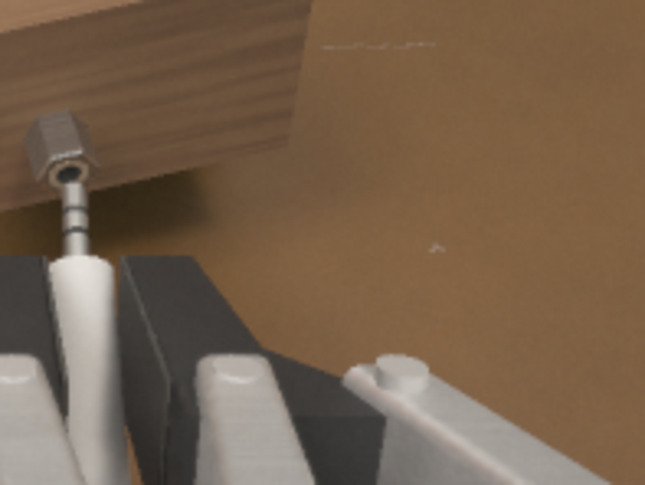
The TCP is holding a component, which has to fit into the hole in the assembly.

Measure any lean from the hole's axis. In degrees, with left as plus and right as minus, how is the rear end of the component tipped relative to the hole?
+12°

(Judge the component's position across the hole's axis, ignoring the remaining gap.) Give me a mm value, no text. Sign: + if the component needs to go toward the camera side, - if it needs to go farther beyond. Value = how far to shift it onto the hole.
-2.0

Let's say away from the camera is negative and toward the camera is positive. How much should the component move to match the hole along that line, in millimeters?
-2.0 mm

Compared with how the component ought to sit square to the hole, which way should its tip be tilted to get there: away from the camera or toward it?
Away from the camera
